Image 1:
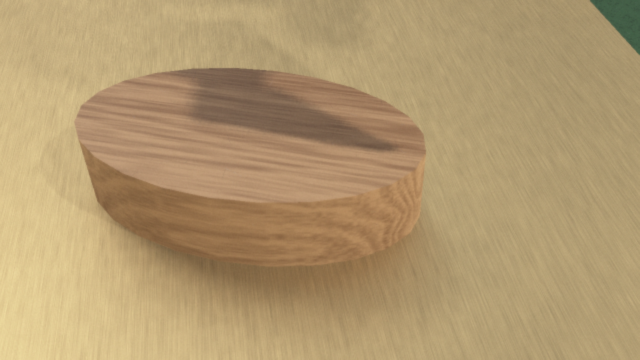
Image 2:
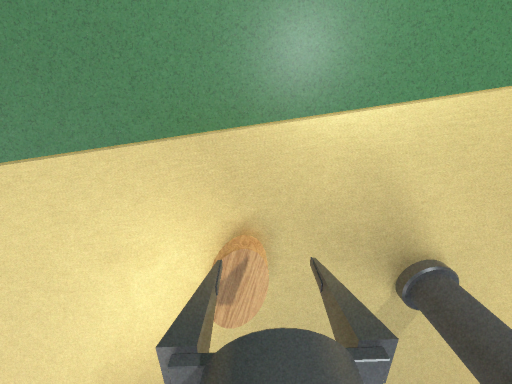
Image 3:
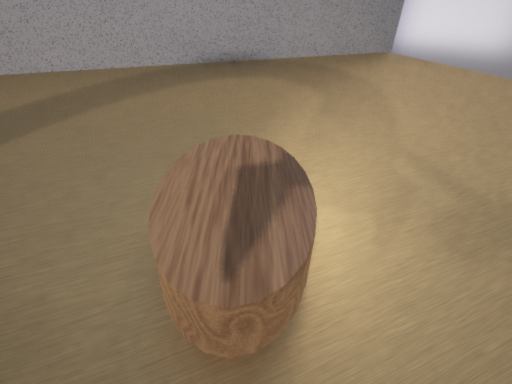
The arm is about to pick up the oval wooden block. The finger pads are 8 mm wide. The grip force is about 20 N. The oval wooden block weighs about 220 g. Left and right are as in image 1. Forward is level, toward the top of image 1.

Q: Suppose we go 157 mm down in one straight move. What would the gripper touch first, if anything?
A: The table
